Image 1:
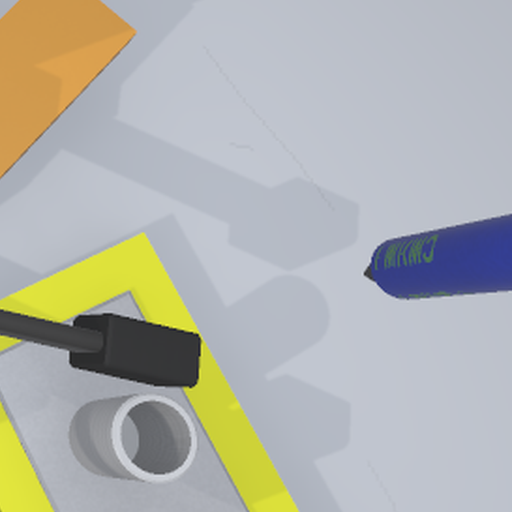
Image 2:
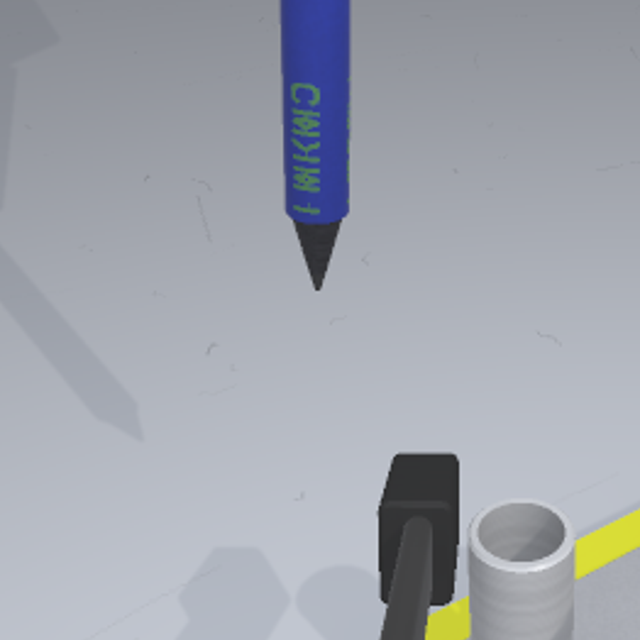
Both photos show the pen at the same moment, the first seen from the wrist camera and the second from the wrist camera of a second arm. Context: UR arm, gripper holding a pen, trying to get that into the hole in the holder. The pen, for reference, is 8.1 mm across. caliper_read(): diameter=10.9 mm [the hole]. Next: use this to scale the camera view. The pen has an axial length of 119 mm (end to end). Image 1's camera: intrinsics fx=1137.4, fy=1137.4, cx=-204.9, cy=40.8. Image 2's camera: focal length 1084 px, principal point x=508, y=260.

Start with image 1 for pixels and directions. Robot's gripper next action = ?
Tilt the pen's tail end 4° up in the image and 4° away from the camera, pivoting on its leading end. Shift the pen 17.2 mm down in the image and 29.6 mm toward the camera. Then push it straight in.

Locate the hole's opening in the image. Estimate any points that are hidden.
x=155, y=437

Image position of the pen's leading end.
x=366, y=273

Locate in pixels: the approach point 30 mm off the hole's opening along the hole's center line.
x=218, y=436

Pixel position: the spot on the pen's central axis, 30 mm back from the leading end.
x=468, y=258

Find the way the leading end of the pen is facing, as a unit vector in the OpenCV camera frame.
[0.08, 0.26, 0.96]

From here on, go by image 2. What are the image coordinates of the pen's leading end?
x=317, y=289

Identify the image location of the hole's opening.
x=521, y=531

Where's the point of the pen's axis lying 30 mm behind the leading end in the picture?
x=316, y=72

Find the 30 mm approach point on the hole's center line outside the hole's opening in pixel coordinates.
x=520, y=322

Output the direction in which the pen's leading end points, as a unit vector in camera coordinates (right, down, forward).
[-0.08, 0.87, 0.49]

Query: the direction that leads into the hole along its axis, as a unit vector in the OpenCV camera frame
[0.01, 0.89, 0.45]

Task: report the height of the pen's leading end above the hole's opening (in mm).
22.7 mm

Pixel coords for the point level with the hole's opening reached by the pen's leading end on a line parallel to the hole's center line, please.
x=331, y=429

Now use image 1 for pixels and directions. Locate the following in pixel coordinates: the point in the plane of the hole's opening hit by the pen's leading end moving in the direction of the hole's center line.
x=303, y=293

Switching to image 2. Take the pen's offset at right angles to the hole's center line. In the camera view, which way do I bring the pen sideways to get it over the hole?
To the right
